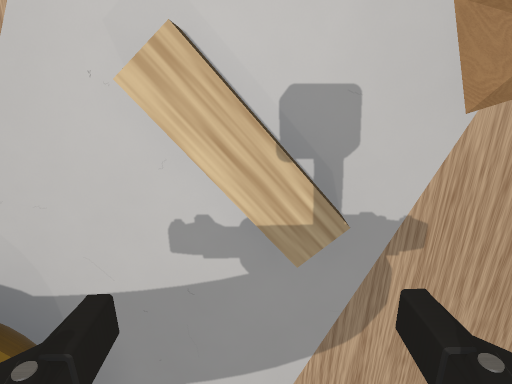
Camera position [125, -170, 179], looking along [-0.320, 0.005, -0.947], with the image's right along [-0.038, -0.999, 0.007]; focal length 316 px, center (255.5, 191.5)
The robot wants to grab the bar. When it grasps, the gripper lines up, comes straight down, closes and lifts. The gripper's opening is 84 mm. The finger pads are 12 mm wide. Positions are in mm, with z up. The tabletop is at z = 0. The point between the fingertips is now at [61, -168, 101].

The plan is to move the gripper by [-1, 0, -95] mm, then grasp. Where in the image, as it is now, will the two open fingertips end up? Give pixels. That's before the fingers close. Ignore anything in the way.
[183, 204] and [327, 201]

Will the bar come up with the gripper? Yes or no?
No

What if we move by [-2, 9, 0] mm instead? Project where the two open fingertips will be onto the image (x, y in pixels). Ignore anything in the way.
[89, 319] and [367, 314]

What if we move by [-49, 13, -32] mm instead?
[137, 356] and [326, 353]

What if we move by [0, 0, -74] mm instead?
[175, 216] and [336, 214]

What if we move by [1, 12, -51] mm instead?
[137, 236] and [323, 233]

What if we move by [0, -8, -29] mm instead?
[167, 262] and [385, 258]

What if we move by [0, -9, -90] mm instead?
[198, 204] and [345, 202]
